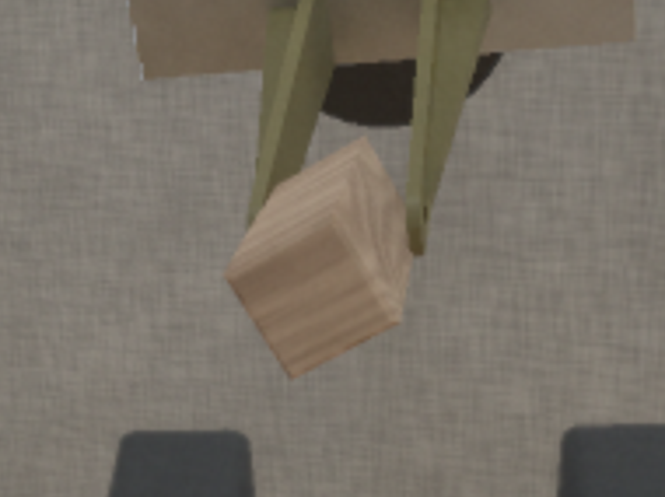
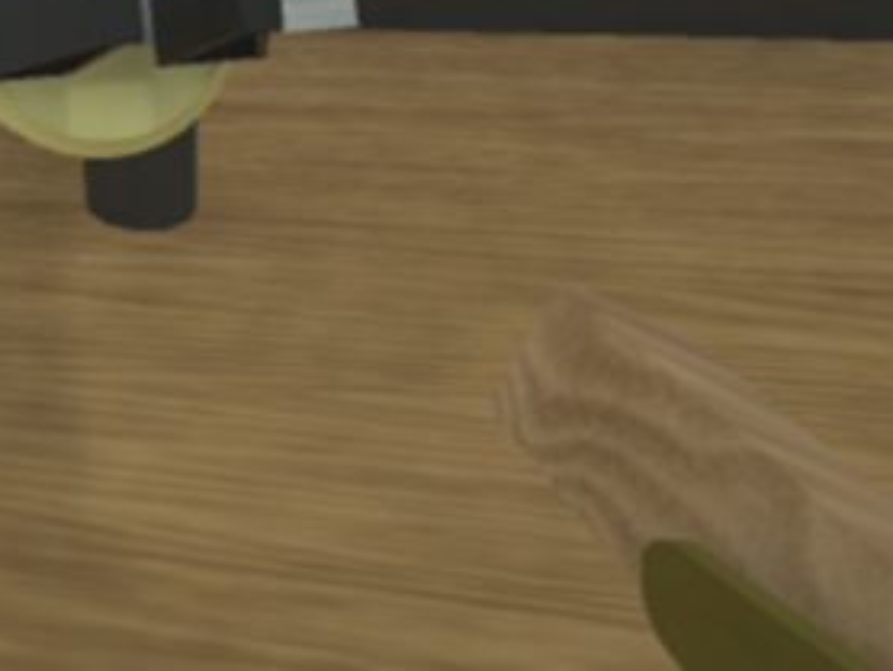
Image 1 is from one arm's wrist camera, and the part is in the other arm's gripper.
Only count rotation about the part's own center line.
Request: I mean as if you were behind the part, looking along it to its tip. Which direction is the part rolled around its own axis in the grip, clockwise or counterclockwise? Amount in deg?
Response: clockwise, 25°
